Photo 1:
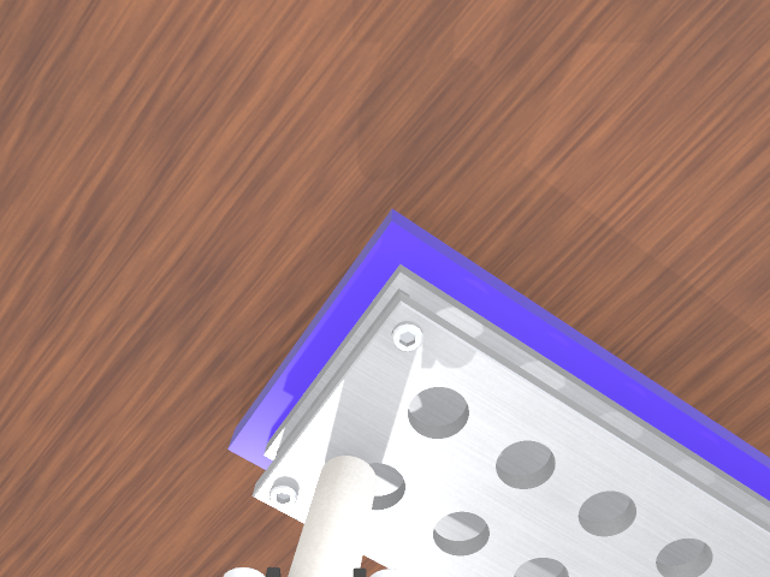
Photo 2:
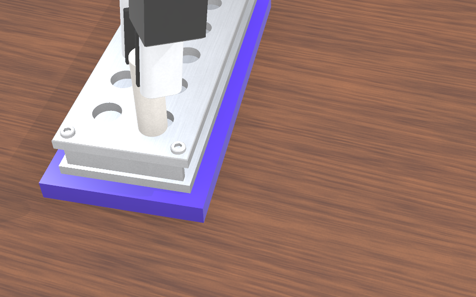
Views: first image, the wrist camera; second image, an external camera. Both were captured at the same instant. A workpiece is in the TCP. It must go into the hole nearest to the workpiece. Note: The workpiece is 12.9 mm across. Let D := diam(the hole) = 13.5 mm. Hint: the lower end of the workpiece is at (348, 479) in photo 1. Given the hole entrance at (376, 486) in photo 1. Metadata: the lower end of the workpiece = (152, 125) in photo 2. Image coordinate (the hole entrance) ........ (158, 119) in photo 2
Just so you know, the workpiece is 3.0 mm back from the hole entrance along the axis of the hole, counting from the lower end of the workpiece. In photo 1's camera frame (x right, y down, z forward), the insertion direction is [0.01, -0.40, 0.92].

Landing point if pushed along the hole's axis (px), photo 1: (349, 471)
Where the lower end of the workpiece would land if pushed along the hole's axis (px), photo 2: (153, 130)
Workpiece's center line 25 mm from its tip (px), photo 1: (327, 561)
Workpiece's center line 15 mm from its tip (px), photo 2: (150, 101)

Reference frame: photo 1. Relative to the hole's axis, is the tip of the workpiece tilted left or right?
Right

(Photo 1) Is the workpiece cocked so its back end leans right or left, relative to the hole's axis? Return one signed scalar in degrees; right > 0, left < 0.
-5.6
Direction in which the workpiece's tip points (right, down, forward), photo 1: [0.11, -0.39, 0.92]

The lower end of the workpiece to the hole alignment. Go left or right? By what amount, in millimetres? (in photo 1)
Right, 6 mm

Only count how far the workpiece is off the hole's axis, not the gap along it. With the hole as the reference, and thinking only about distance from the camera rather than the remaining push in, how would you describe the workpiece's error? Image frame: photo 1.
Closer to the camera than the target

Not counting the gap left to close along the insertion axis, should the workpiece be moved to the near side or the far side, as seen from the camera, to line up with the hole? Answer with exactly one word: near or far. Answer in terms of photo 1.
far
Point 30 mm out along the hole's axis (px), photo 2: (152, 65)
